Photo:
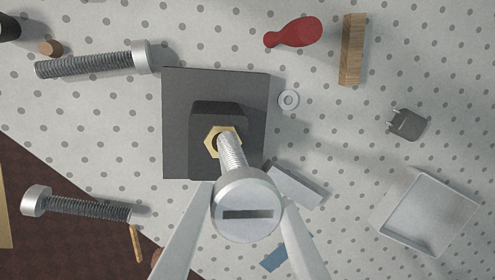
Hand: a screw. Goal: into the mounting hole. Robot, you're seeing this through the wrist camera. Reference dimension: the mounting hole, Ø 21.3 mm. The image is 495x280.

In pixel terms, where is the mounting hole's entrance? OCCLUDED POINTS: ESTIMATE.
(223, 142)
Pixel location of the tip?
(227, 140)
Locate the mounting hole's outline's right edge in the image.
(234, 140)
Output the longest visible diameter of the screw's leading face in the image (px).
19 px
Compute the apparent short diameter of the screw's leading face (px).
18 px
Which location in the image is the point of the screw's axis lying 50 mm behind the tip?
(233, 161)
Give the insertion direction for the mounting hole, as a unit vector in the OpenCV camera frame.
[-0.14, -0.29, 0.95]
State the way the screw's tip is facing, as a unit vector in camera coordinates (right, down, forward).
[-0.15, -0.29, 0.94]
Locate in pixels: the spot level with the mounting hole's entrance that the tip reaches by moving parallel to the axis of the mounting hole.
(227, 140)
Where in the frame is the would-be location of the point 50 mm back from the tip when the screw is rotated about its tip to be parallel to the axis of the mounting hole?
(232, 160)
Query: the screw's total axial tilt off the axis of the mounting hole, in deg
1°
